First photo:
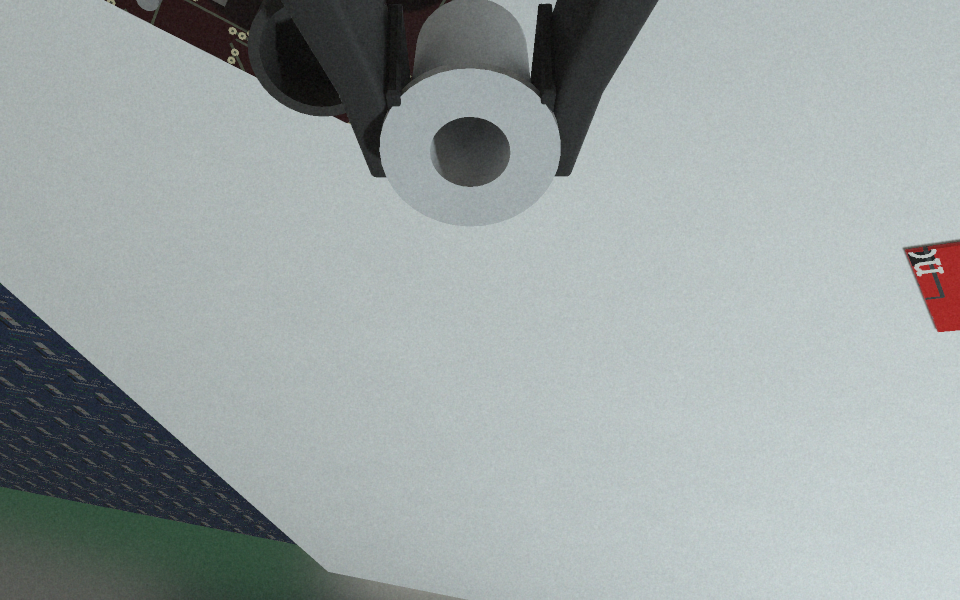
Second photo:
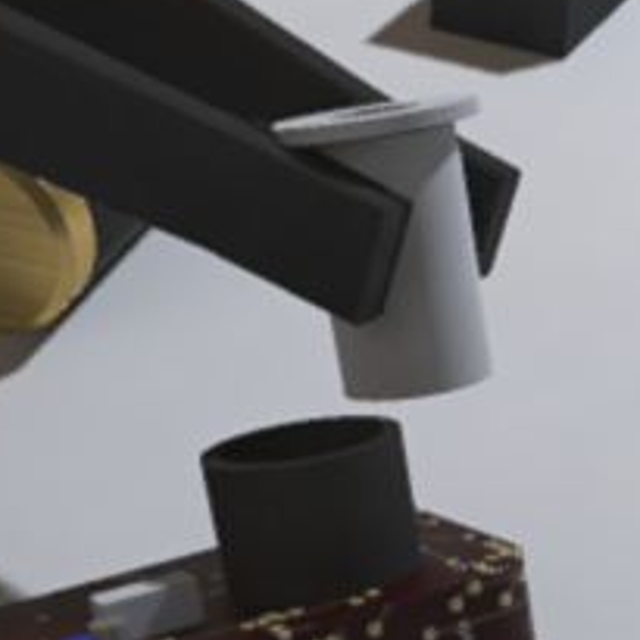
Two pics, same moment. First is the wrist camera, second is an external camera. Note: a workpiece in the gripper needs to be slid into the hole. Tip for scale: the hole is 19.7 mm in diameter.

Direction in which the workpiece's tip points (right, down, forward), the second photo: [0.14, 0.92, 0.36]
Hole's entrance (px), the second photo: x=300, y=441

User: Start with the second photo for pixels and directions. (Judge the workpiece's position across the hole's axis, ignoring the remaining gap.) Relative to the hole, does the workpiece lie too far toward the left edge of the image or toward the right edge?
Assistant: It lies too far toward the right edge.

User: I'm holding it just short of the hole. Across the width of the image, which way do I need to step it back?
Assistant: To the left.
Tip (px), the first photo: x=471, y=52
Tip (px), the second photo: x=419, y=382
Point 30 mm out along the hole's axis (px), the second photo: x=251, y=178

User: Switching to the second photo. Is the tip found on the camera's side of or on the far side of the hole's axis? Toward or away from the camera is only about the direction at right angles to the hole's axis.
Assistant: Far side

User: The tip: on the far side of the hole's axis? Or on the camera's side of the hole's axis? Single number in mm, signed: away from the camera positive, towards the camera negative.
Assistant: 22.7
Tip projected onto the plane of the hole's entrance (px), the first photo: x=471, y=51
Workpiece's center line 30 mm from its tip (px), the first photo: x=470, y=139
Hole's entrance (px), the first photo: x=316, y=56
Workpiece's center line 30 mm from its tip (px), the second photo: x=378, y=143
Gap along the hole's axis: 0.3 mm

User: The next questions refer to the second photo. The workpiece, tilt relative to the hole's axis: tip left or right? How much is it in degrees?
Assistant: 0 degrees
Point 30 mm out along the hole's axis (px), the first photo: x=288, y=144
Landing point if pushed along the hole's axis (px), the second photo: x=419, y=384
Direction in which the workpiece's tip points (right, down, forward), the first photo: [0.00, -0.65, 0.76]
